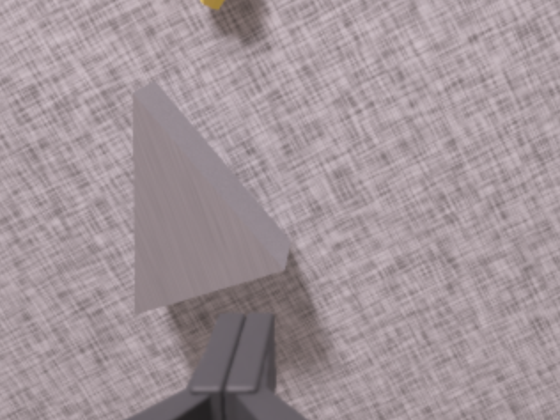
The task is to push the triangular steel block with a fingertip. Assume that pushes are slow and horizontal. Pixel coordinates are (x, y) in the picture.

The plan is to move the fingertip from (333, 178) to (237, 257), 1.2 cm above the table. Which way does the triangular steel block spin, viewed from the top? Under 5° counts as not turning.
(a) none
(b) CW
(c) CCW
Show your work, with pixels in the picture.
In the picture, it goes mostly left.
The center of mass is at (193, 215). Projected to the push's height, it's at (196, 211).
The push's line passes below the center of mass.
Pushing left, below the center of mass, turns it clockwise.
Answer: b
